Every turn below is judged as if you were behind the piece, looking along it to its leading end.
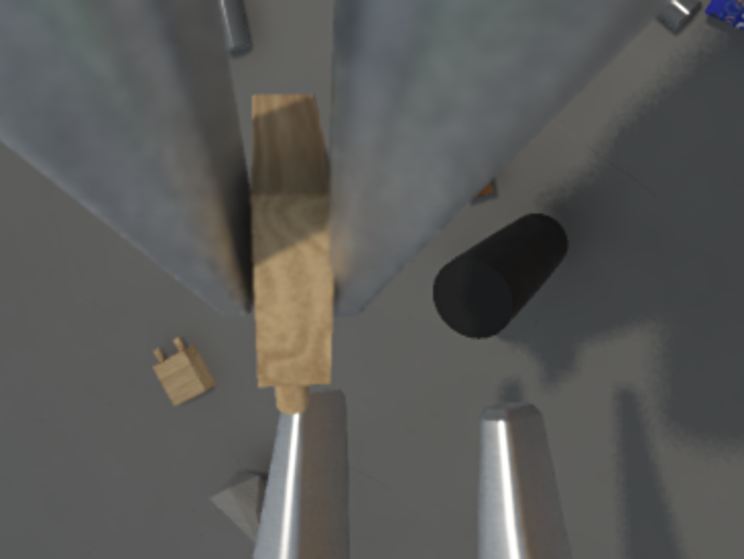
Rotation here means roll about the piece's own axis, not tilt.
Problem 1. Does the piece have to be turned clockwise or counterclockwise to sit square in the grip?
clockwise
